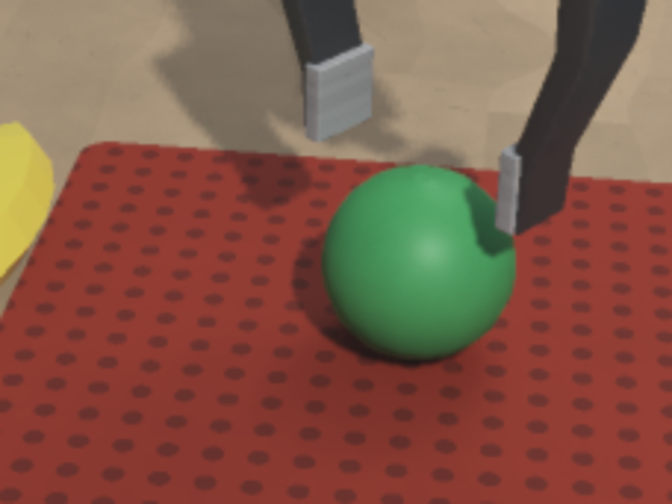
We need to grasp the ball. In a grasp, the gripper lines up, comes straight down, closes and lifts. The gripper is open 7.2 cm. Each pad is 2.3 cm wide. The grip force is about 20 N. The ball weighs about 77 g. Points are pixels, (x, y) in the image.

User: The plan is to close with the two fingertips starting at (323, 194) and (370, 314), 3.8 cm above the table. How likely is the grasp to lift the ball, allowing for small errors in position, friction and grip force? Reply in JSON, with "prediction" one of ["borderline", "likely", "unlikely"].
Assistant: {"prediction": "borderline"}
